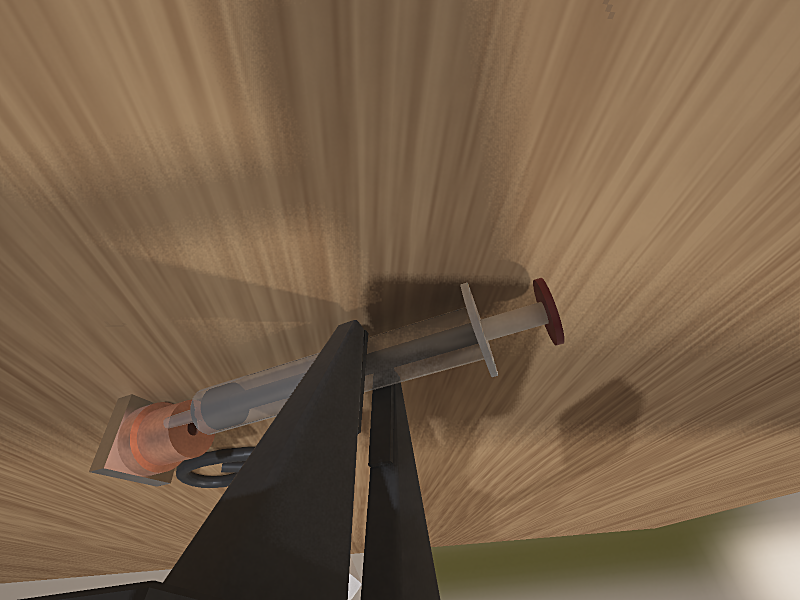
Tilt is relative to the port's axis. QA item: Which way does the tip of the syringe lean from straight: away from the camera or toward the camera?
The tip leans 2° toward the camera.

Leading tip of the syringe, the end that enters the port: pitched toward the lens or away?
Toward the lens

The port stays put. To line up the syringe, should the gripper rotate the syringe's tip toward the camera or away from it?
Rotate the tip 2° away from the camera.

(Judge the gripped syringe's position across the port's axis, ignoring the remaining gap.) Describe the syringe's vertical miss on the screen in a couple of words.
Too far up

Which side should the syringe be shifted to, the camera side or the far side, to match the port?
The far side, 8.7 mm.

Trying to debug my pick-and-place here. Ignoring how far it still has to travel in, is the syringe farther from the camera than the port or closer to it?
Closer

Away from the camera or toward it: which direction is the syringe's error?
Toward the camera.
